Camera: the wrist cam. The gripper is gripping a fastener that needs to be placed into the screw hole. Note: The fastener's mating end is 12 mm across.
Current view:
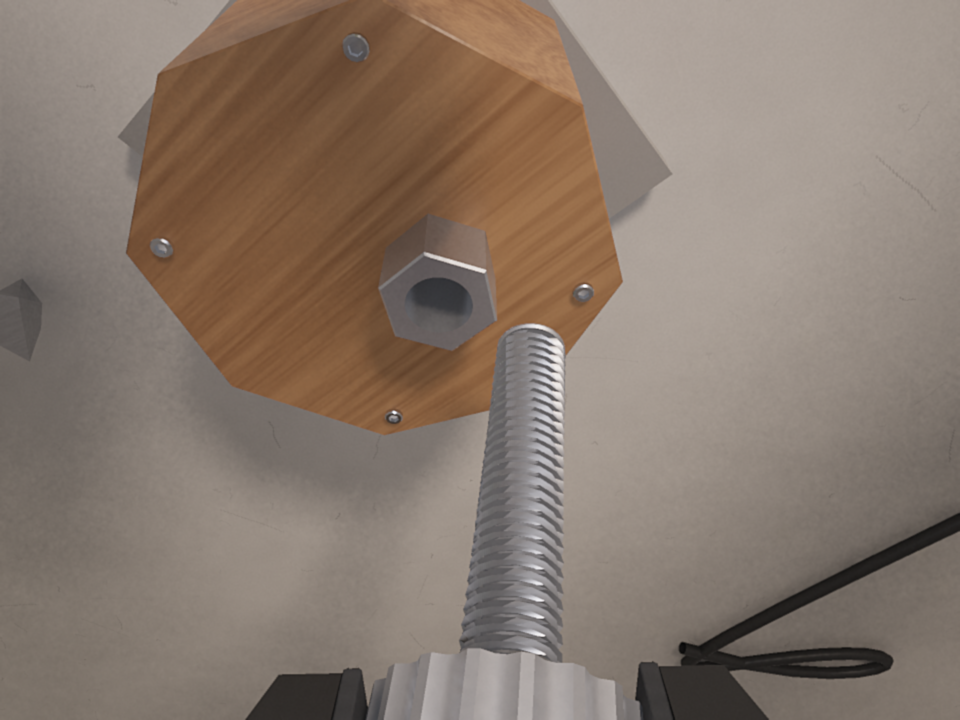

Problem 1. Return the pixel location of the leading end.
(531, 348)
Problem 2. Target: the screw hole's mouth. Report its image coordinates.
(438, 305)
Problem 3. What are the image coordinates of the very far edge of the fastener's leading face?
(530, 372)
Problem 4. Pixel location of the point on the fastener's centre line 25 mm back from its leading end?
(523, 459)
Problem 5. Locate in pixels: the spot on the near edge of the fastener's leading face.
(532, 322)
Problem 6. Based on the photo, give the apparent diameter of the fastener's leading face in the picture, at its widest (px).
66
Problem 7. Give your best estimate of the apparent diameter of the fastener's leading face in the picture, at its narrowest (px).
50
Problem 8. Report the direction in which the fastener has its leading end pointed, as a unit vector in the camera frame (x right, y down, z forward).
[0.10, -0.66, 0.75]
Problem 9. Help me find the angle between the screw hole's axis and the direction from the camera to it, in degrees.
37
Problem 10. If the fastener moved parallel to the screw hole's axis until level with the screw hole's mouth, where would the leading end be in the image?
(528, 315)
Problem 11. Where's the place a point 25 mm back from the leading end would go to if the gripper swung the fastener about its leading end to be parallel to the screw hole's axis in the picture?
(542, 459)
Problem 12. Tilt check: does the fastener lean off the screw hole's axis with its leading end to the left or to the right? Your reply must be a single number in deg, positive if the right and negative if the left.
+6
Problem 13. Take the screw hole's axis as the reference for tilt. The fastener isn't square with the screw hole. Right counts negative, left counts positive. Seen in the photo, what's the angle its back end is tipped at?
6°
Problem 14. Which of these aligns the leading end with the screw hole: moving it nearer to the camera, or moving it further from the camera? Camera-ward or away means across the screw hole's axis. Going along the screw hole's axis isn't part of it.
Nearer
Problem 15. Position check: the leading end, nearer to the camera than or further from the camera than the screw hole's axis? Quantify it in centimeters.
0.25 cm further
